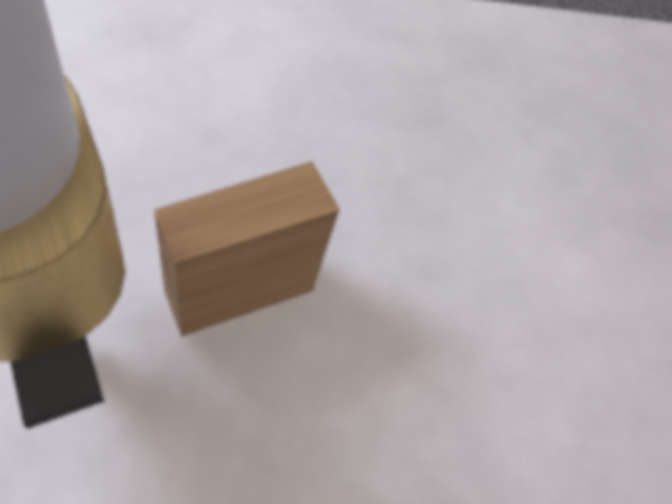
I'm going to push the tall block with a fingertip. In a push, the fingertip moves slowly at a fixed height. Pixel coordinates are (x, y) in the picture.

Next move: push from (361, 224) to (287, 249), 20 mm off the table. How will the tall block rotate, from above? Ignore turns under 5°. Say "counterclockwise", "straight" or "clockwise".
straight
